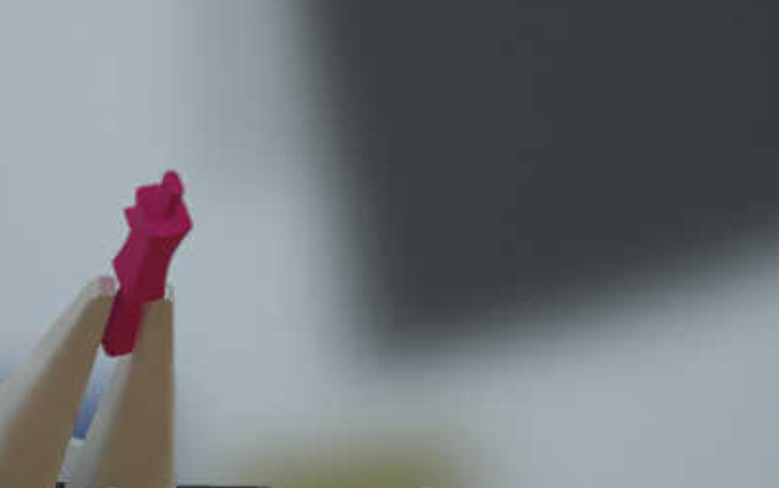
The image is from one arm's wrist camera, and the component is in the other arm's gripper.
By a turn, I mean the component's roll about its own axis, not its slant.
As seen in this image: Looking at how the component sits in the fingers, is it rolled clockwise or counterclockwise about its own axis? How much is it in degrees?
17 degrees counterclockwise

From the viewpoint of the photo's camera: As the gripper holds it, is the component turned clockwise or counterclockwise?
Counterclockwise

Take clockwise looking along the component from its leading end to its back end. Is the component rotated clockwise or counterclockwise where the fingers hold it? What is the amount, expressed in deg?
17 degrees counterclockwise
